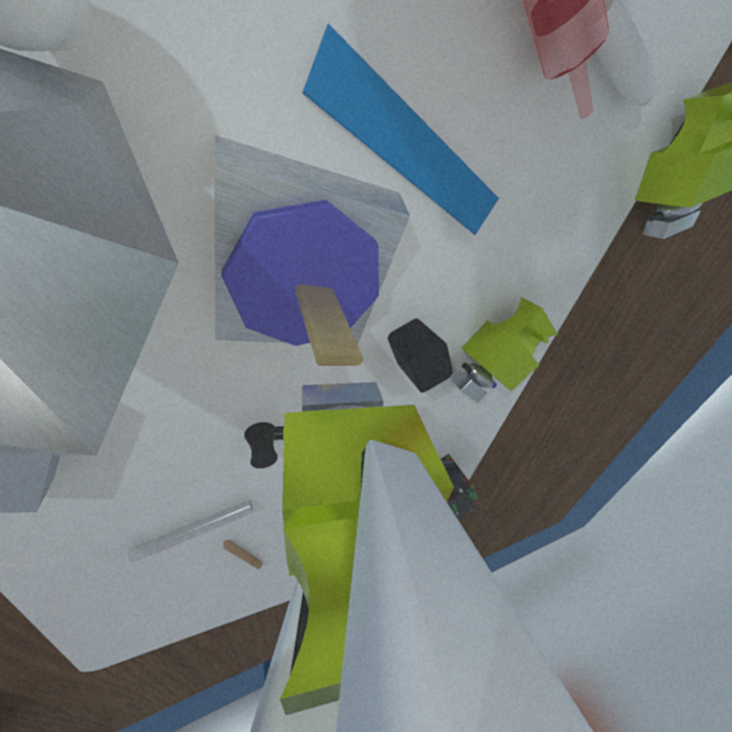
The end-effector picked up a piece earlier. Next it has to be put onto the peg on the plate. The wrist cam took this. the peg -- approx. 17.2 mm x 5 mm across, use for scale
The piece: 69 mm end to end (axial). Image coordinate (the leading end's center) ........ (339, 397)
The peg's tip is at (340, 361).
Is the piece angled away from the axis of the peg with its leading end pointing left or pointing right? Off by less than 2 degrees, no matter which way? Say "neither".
right
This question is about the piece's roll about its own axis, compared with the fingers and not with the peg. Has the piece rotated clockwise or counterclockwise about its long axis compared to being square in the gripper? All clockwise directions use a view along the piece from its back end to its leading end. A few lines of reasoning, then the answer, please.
Across its leading end, its midline runs from (301, 399) to (375, 395)
Square in the fingers, that would run from (303, 391) to (372, 403)
So it's rolled about 17° counterclockwise
=> counterclockwise
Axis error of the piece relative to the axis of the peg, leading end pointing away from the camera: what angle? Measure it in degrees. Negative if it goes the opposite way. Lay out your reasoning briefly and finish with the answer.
If it were straight, the piece would be seen about 55° from end-on
It's seen about 43° from end-on
Its back end leans 55 - 43 = 12° toward the camera, so its leading end points away from the camera
=> +12
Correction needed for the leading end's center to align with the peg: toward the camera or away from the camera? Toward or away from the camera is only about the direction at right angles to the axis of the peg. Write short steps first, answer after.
Leading end at (339, 397), peg at (340, 361)
Gap along the axis ≈ 8.5 mm
Pushed straight on, it lands at (333, 379)
Its miss has a component of 15.0 px away from the camera
Scale that way ≈ 1.83 px/mm
Offset = 15.0 / 1.83 = 8.2 mm
=> toward
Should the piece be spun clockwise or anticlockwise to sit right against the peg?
clockwise
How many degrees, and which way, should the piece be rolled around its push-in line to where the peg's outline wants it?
10° clockwise.
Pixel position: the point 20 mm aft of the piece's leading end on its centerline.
(348, 443)
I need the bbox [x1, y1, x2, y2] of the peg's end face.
[316, 355, 363, 366]
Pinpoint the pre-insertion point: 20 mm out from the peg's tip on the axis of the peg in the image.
(357, 407)
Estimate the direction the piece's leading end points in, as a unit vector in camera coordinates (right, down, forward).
[-0.20, -0.59, 0.79]
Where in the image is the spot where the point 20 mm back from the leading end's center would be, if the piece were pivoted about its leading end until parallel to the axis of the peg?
(356, 449)
